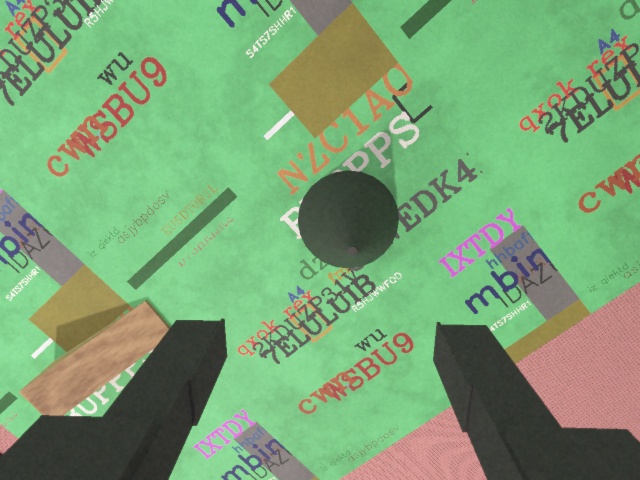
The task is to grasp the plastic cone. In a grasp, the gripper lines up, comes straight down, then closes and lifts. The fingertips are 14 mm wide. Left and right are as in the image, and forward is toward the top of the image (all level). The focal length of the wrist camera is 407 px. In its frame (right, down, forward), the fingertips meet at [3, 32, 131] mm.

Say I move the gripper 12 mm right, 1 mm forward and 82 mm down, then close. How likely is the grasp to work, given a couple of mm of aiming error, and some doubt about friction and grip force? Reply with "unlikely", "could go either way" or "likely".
unlikely

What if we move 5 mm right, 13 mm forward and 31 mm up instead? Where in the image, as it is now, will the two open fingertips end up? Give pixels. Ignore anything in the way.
[209, 359] and [490, 364]

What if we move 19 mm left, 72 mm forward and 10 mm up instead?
[120, 103] and [388, 104]
